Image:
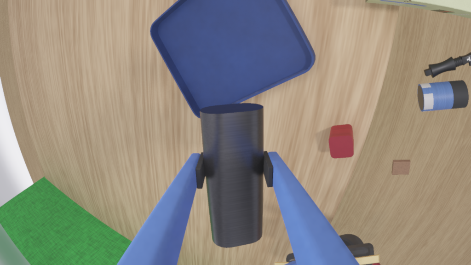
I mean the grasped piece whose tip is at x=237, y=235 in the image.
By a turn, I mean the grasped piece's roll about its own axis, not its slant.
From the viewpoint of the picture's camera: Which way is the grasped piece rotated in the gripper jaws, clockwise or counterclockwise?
Counterclockwise
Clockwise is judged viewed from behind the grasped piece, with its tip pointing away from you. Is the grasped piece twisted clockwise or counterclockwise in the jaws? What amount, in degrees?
Counterclockwise, 13 deg
